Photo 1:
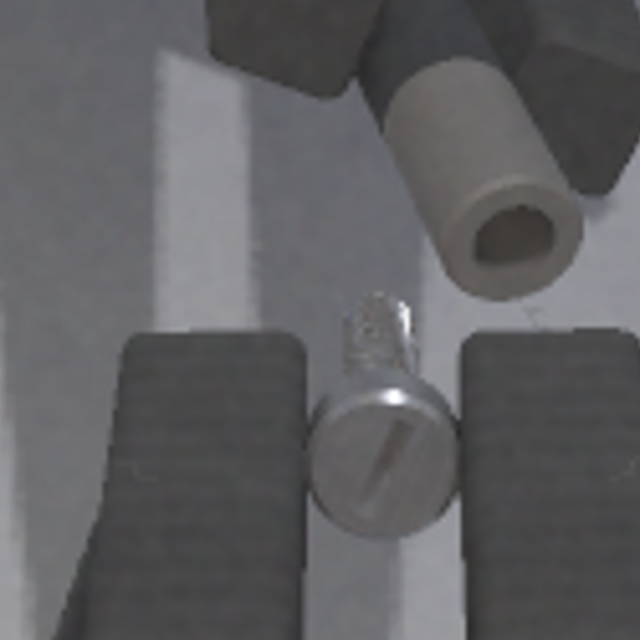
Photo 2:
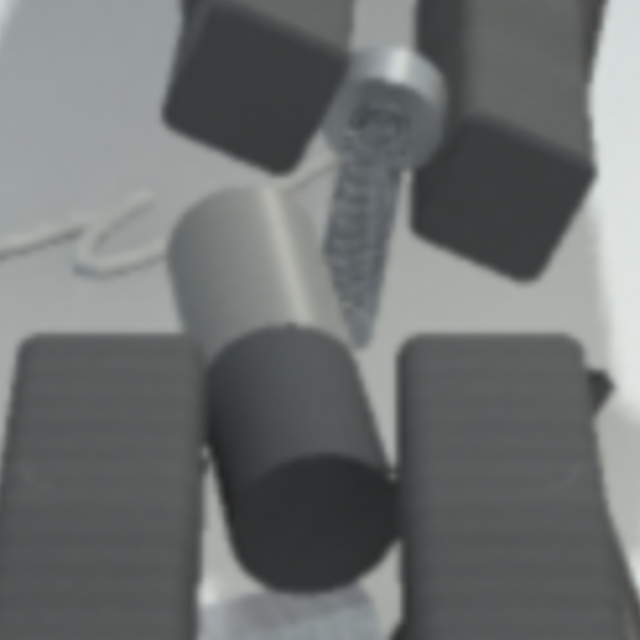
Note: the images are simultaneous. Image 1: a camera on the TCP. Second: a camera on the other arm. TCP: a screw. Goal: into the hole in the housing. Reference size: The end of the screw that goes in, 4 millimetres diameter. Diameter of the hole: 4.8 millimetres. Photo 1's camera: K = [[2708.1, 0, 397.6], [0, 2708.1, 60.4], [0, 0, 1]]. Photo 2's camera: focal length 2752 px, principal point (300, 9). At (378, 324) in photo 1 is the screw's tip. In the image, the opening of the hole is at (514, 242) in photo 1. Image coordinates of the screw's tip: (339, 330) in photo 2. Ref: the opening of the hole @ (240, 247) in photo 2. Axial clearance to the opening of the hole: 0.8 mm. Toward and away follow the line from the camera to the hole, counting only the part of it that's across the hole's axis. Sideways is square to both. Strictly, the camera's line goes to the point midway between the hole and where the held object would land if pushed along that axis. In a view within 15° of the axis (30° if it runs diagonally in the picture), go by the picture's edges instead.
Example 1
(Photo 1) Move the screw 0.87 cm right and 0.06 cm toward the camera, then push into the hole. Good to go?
No. Swing the screw's rear end 6° right and 20° away from the camera, pivoting on its tip. Then make that move, and push it straight in.
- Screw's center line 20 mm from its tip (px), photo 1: (383, 459)
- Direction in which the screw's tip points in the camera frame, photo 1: [-0.02, -0.23, 0.97]
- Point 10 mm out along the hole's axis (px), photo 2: (215, 153)
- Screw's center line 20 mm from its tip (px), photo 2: (385, 103)
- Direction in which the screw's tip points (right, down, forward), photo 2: [-0.15, 0.61, -0.78]
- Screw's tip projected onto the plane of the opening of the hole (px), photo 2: (341, 338)
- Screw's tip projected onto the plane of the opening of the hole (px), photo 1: (375, 316)
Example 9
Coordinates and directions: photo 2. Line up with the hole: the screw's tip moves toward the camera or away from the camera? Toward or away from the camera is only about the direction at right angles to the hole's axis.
Toward
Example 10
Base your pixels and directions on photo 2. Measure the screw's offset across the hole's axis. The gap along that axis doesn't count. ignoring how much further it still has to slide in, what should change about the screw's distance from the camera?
make it closer
